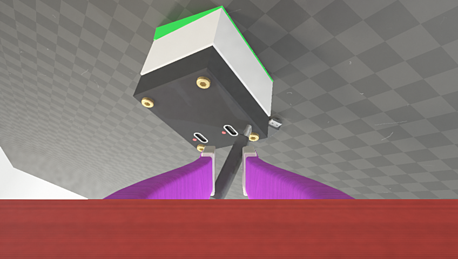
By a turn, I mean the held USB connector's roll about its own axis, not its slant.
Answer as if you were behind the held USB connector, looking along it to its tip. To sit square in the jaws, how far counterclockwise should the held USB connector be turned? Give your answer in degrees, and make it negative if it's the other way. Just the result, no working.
-3
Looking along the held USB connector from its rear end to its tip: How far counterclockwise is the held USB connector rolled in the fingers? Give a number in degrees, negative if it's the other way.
3
